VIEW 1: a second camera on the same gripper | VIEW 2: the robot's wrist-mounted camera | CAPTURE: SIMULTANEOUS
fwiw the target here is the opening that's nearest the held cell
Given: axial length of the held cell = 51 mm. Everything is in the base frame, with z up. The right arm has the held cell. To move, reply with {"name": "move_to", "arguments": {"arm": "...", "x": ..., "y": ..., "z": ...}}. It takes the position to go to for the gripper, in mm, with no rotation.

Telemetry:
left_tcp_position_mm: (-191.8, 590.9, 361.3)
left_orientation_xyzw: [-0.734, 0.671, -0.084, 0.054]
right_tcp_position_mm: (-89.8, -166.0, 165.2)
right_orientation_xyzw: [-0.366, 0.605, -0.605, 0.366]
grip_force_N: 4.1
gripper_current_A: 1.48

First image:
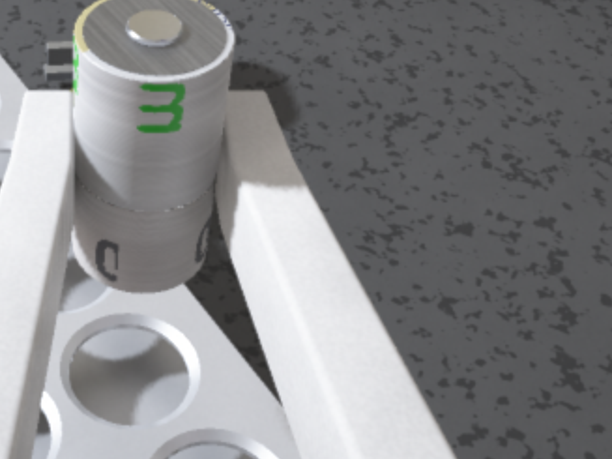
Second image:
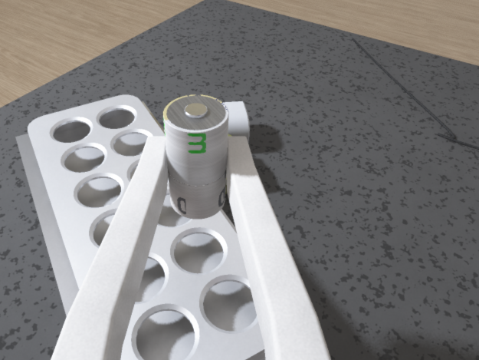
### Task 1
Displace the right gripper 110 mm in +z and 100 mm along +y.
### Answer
{"name": "move_to", "arguments": {"arm": "right", "x": -89.8, "y": -66.0, "z": 275.2}}

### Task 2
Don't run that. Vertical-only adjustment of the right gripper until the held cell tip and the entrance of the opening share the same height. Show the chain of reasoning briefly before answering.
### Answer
Now at (-89.8, -166.0, 165.2)
Move by (0.0, 0.0, -40.9)
x: -89.8 + 0.0 = -89.8
y: -166.0 + 0.0 = -166.0
z: 165.2 - 40.9 = 124.3
Answer: {"name": "move_to", "arguments": {"arm": "right", "x": -89.8, "y": -166.0, "z": 124.3}}

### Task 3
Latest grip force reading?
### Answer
4.1 N
